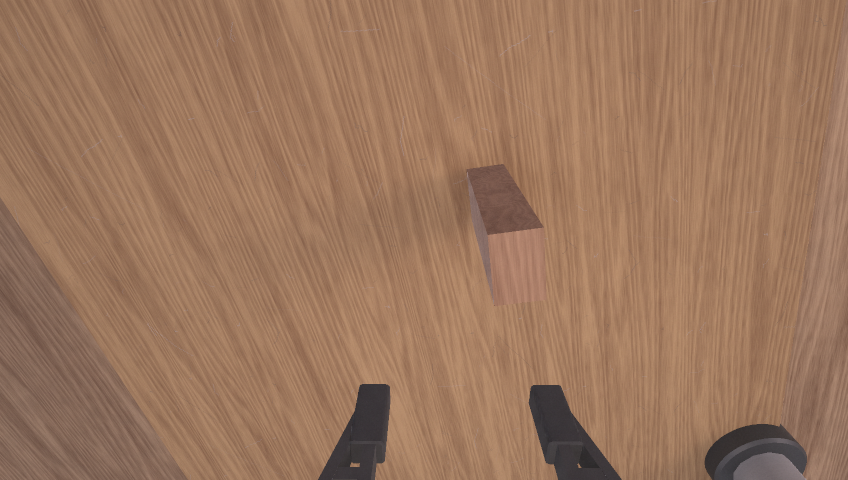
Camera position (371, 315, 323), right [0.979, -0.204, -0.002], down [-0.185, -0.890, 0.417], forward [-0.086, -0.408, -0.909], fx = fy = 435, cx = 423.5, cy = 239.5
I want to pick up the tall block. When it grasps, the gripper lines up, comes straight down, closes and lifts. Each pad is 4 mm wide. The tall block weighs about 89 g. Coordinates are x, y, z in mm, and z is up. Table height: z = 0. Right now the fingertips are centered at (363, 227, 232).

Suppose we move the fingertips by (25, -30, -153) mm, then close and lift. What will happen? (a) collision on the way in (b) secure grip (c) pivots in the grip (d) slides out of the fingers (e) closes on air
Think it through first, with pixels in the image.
Open fingertips: (459, 240) and (521, 241)
Their height above the table: 79 mm
Way in: a finger hits the tall block at (538, 281).
Answer: a
